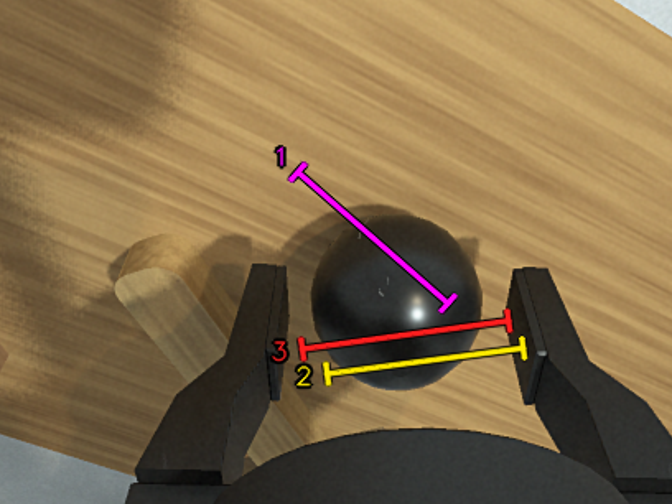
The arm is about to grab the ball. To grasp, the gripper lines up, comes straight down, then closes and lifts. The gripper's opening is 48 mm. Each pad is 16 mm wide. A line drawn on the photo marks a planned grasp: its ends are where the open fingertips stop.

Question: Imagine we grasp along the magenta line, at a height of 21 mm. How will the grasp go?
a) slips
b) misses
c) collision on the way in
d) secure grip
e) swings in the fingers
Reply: c
